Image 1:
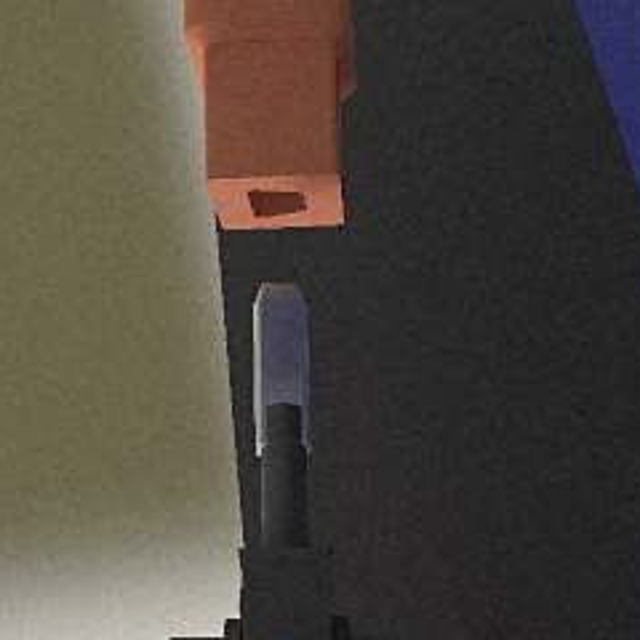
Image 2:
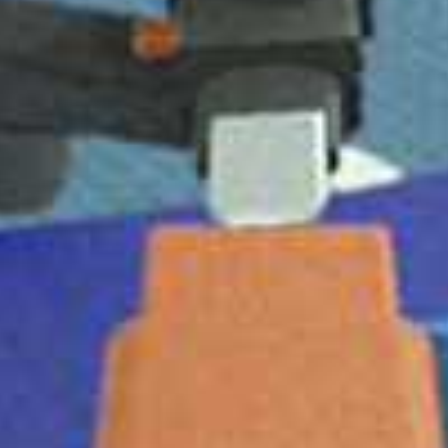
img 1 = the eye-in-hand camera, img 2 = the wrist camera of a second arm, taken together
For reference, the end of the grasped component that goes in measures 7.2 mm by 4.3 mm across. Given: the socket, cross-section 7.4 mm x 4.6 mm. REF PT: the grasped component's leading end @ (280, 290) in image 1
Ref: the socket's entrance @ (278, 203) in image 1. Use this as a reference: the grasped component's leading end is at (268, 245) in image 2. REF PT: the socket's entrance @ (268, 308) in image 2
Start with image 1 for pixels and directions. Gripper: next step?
Turn the grasped component 3.7° counterclockwise, as seen from its rear end. Then guide it straight in.
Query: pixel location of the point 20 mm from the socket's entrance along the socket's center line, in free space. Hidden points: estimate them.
(284, 443)
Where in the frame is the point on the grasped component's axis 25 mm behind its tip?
(286, 599)
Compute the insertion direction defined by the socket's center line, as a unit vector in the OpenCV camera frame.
[-0.03, -0.98, 0.17]
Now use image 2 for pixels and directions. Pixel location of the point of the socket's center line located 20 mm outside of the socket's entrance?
(268, 150)
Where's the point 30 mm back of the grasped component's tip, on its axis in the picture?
(268, 37)
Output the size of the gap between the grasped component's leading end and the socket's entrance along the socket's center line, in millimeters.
7.4 mm
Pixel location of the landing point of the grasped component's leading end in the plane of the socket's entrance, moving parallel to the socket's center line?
(268, 308)
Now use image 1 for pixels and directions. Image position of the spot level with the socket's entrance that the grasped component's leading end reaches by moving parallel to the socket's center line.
(278, 203)
